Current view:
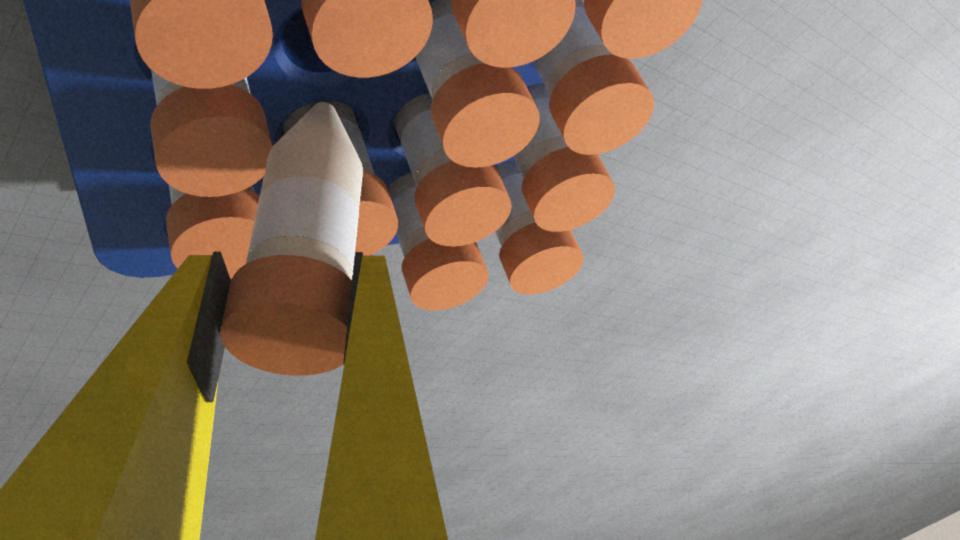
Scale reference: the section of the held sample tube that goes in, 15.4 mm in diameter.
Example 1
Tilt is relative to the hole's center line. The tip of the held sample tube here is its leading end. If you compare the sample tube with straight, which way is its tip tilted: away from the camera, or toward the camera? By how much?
Away from the camera, 6 degrees

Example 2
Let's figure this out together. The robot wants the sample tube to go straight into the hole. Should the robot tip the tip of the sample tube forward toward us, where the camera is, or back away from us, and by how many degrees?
Forward toward us, 6 degrees.

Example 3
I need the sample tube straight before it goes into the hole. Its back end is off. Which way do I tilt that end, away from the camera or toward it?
Away from the camera.

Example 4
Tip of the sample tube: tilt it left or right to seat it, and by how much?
Left by 17°

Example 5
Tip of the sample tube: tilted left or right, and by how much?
Right by 17°

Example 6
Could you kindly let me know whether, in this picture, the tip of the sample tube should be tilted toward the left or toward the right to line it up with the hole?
The tip should be tilted toward the left.

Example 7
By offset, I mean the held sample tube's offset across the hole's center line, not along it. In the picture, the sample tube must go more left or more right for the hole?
More right

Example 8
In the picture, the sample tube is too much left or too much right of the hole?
Too much left

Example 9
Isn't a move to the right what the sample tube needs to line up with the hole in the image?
Yes

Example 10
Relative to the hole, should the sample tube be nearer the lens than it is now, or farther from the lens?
Farther
